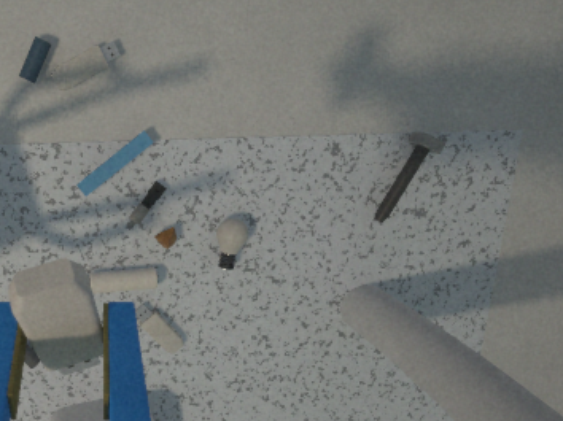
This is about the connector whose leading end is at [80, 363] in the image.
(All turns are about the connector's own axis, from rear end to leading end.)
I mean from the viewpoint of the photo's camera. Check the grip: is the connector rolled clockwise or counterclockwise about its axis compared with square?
counterclockwise
